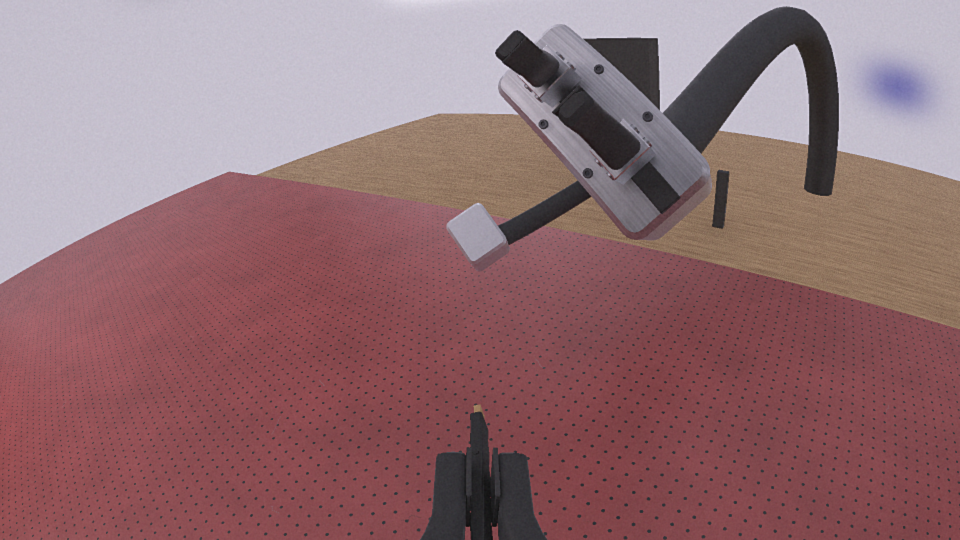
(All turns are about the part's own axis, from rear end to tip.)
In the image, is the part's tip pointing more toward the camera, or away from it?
Away
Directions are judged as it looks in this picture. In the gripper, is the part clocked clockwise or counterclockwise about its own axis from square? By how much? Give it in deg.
Counterclockwise, 17 deg
